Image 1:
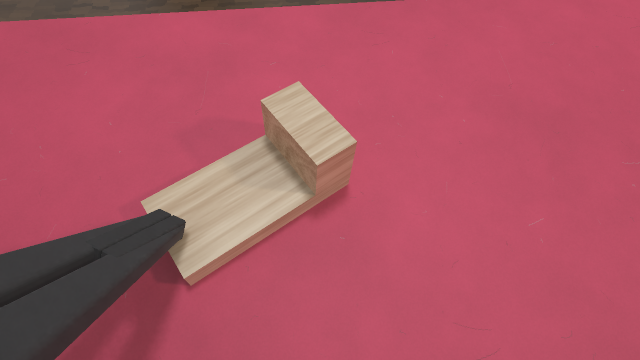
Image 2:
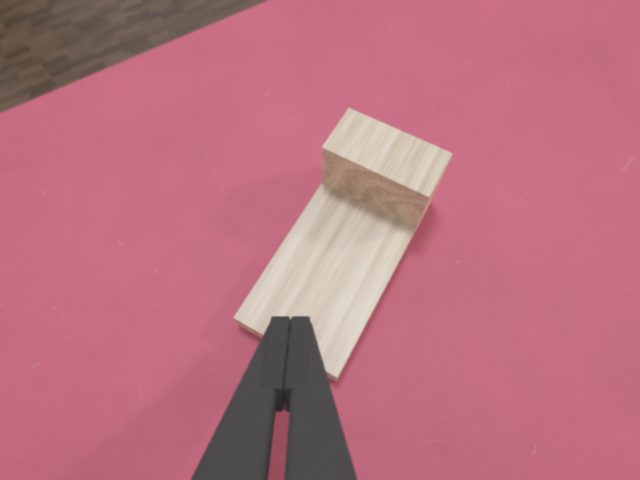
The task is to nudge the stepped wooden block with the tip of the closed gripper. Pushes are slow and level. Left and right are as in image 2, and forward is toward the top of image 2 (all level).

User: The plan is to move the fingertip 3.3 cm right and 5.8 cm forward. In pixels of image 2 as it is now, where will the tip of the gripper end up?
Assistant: (376, 186)

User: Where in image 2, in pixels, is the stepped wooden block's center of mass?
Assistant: (356, 223)

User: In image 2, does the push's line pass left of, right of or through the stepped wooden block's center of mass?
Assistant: Through it

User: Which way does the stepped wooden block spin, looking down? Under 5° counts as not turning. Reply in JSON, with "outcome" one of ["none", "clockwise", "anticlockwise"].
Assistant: {"outcome": "none"}
